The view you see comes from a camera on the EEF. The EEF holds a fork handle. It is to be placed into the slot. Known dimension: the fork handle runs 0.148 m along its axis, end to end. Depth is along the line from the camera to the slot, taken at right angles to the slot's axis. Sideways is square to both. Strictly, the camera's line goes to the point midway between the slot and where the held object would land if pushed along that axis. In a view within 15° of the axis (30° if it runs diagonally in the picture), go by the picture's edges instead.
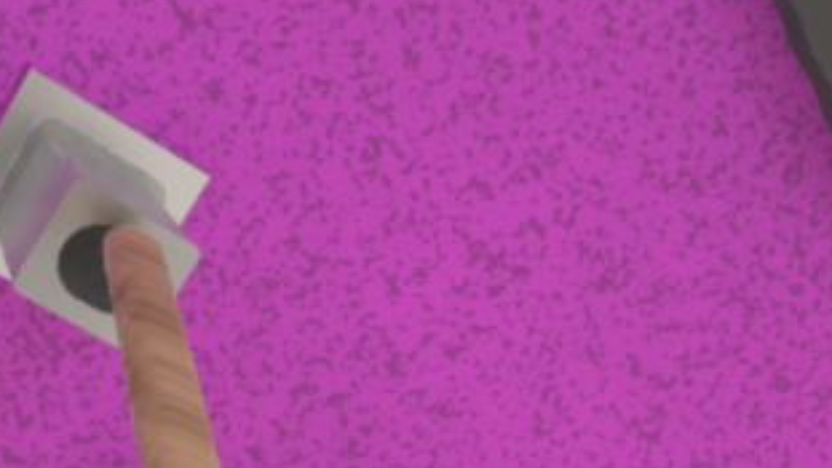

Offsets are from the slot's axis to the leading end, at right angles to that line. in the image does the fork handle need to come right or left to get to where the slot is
left
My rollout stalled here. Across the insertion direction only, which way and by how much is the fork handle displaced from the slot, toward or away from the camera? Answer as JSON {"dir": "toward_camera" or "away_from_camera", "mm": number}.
{"dir": "toward_camera", "mm": 3.5}
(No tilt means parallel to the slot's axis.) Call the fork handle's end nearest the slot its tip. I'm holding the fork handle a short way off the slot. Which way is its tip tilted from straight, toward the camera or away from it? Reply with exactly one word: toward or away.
toward
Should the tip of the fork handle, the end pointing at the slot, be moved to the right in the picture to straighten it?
No
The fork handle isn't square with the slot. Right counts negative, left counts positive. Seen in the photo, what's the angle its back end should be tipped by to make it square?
-8°
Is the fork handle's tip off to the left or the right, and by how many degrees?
The right, 8°
